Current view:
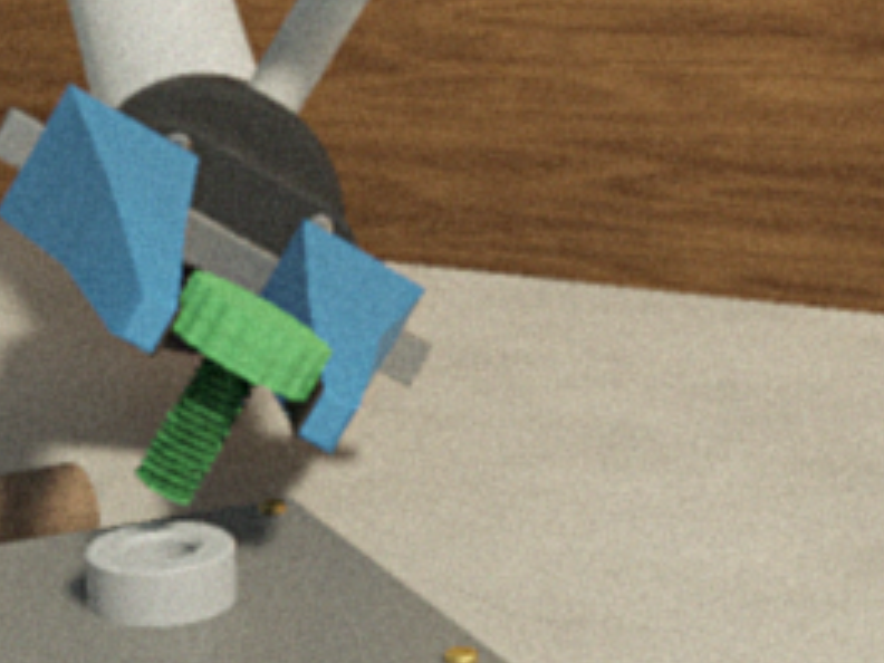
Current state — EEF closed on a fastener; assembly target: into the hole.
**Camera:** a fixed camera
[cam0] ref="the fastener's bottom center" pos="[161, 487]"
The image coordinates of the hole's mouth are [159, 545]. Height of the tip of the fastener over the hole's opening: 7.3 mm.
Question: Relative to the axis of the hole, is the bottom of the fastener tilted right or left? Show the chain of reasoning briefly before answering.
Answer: Bottom at [161, 487]
30 mm back along its center line: [261, 317]
If it were straight, that would be at [149, 293]
The difference has a component of 110.0 px right
At about 6.75 px/mm, that's 110.0 / 6.75 = 16.3 mm
Its top leans asin(16.3 / 30) = 33° that way, so its bottom points left
So: left
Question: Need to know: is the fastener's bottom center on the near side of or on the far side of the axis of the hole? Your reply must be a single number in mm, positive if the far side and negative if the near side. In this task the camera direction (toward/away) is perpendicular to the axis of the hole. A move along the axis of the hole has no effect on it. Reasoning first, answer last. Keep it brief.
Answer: Bottom at [161, 487], hole at [159, 545]
Gap along the axis ≈ 7.3 mm
Pushed straight in, it lands at [163, 533]
Its miss has a component of 11.7 px to the far side
Scale that way ≈ 2.22 px/mm
Offset = 11.7 / 2.22 = 5.3 mm
So: 5.3
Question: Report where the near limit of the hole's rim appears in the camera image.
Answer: [160, 557]
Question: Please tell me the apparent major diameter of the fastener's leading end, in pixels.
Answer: 63
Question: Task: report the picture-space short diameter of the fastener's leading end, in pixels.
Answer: 15
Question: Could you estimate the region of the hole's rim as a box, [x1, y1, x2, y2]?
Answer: [123, 533, 195, 558]
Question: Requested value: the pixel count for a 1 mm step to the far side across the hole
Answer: 2.3
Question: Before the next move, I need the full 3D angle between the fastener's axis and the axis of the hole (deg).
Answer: 33
